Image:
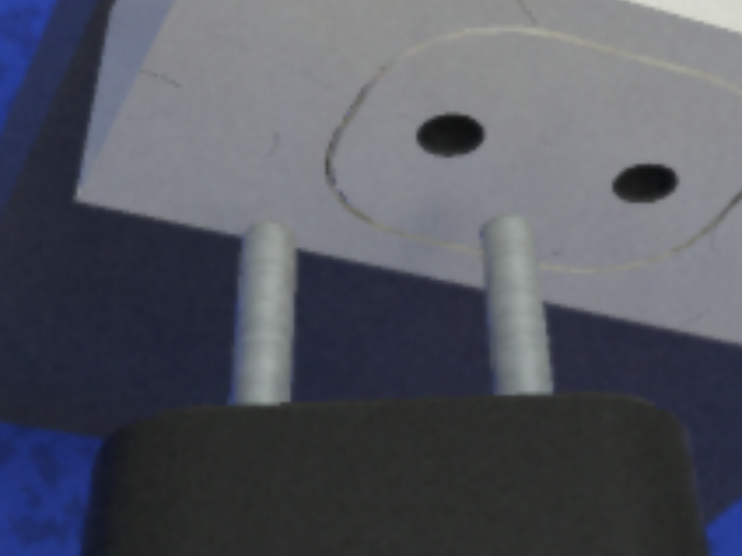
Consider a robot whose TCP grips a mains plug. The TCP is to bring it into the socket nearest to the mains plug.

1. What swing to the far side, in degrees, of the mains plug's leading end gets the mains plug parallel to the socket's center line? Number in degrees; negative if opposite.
0
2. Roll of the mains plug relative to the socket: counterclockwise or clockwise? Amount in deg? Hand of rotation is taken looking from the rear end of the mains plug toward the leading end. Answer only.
counterclockwise, 24 degrees
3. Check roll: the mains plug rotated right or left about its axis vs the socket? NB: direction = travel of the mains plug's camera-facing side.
left
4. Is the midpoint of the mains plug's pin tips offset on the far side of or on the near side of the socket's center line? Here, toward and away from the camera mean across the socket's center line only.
near side
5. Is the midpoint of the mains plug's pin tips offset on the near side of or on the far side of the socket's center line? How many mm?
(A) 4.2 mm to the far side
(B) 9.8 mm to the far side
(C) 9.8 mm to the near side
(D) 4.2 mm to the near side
D
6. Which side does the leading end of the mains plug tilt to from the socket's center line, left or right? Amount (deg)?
0 degrees
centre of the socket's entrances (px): (550,160)
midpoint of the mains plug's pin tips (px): (388,229)
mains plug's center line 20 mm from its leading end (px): (393,490)
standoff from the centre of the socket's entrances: 8.3 mm
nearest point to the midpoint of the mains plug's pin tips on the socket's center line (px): (561,246)
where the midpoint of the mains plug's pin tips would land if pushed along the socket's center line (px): (386,142)
